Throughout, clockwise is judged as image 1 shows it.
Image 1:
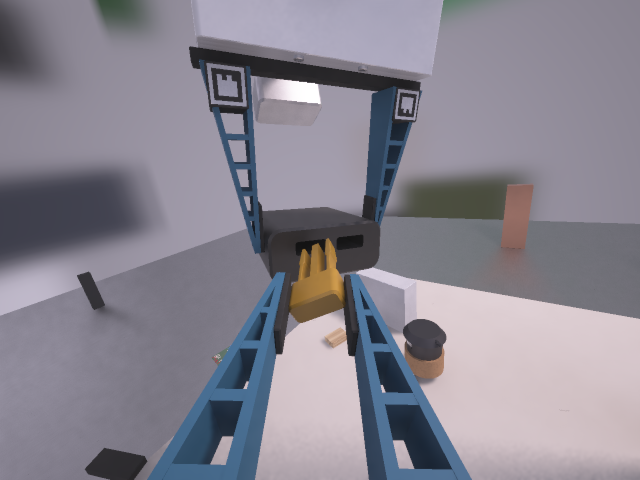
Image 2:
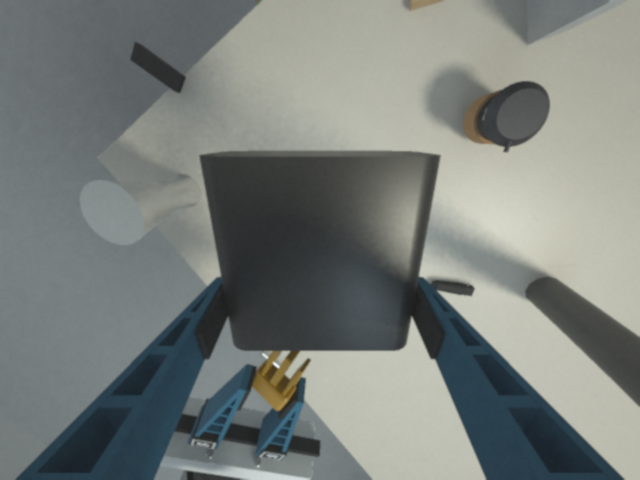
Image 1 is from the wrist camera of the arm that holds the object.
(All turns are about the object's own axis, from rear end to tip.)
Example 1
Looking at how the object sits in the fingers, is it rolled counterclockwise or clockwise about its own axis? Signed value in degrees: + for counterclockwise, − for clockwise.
29
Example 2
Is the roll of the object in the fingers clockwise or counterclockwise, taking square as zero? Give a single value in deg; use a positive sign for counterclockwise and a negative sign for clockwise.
29
